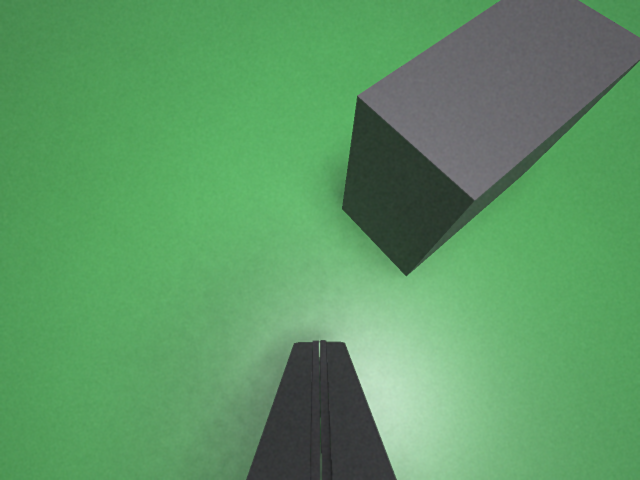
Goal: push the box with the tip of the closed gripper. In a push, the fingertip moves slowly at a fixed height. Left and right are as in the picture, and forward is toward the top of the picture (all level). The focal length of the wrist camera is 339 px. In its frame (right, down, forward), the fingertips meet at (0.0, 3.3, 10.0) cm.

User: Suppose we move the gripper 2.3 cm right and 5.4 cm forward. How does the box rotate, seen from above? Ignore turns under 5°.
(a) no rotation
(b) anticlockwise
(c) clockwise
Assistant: c

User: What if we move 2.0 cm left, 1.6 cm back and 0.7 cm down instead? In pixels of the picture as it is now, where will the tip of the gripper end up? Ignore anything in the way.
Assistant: (253, 409)

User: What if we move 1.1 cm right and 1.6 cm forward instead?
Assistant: (355, 297)

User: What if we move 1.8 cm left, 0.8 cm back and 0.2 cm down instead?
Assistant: (256, 379)

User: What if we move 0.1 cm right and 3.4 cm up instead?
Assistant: (322, 342)
